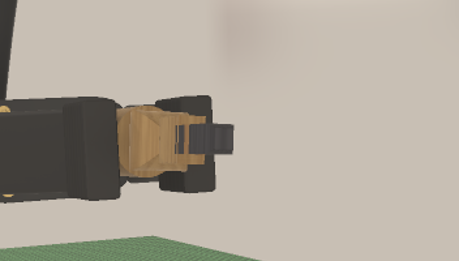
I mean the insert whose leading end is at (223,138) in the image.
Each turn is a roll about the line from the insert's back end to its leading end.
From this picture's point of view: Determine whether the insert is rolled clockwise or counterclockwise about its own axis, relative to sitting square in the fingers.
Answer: clockwise
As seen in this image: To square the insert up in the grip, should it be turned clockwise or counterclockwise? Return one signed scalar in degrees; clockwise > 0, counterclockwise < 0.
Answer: -5
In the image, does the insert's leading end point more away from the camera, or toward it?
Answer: toward
